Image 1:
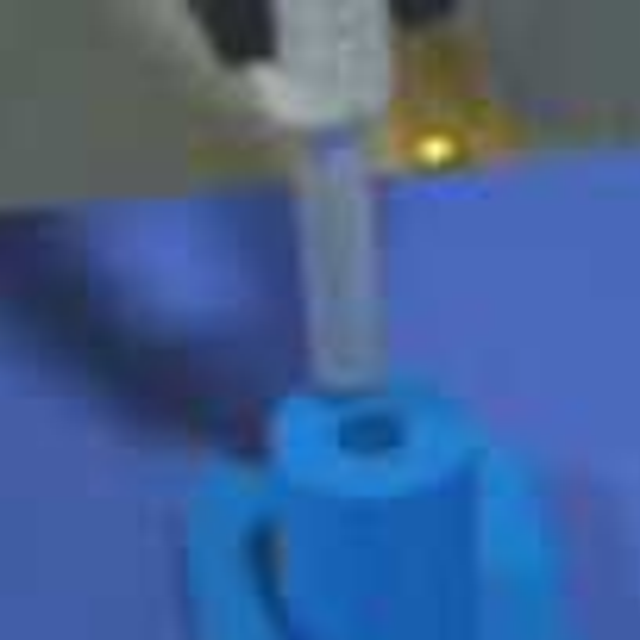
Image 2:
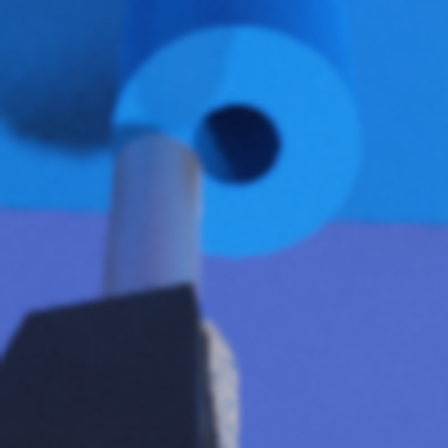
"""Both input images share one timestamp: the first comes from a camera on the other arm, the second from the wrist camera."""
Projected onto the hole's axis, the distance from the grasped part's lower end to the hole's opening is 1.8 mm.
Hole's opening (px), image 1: (371, 433)
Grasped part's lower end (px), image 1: (348, 377)
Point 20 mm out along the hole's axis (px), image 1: (359, 212)
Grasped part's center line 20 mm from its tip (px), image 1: (331, 155)
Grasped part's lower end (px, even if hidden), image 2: (157, 169)
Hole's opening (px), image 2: (236, 145)
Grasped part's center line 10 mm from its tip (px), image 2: (152, 242)
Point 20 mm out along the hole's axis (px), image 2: (238, 292)
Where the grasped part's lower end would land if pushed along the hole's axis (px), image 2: (158, 157)
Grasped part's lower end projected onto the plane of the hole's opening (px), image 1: (349, 396)
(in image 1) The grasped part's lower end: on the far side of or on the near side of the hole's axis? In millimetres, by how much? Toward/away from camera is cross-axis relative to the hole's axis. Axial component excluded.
Far side, 4.9 mm
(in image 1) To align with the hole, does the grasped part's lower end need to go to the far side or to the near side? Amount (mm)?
Near side, 4.9 mm
